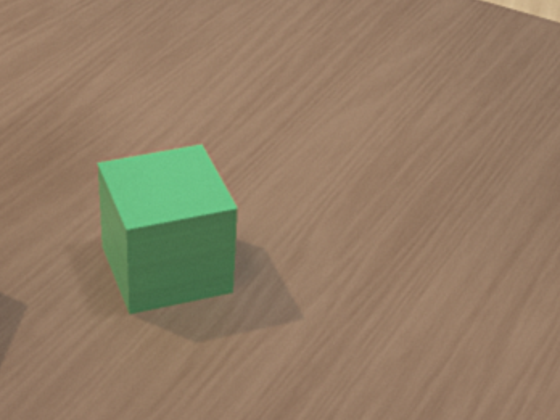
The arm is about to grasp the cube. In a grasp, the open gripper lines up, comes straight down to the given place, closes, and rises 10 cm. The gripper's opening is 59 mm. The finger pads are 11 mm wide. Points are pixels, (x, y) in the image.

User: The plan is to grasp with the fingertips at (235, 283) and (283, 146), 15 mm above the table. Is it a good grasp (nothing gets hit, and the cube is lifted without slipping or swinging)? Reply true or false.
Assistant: false
